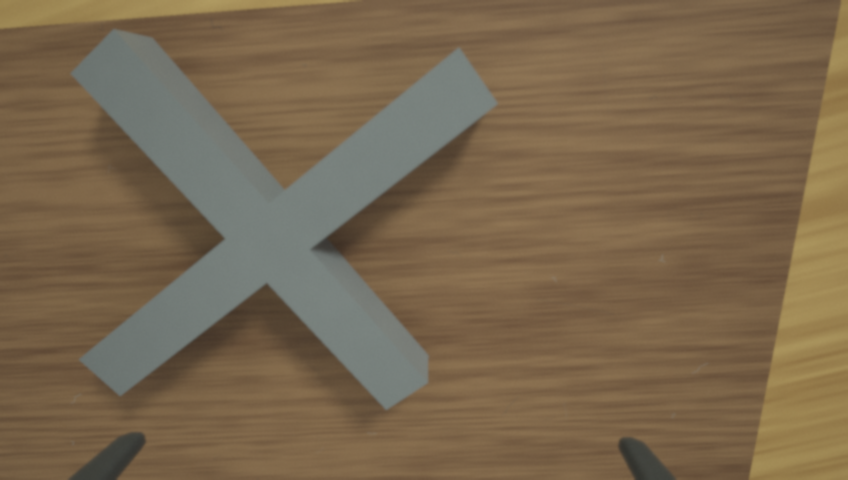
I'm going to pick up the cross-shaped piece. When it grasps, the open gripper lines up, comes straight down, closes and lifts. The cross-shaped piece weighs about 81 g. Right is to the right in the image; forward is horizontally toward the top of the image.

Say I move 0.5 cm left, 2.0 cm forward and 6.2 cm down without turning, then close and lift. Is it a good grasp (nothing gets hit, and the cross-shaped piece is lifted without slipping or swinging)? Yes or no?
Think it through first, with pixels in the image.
Open fingertips: [236, 248] and [533, 249]
Their height above the table: 1.0 cm
Way in: a finger hits the cross-shaped piece at [224, 250].
Answer: No

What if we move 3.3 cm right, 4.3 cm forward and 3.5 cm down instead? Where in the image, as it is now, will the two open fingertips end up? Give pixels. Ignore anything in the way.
[328, 199] and [715, 201]

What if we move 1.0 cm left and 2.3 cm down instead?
[163, 373] and [543, 376]

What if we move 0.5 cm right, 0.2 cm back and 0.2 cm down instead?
[175, 441] and [637, 446]

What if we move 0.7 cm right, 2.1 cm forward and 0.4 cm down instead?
[171, 340] and [658, 344]

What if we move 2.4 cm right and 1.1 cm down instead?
[277, 403] and [702, 407]
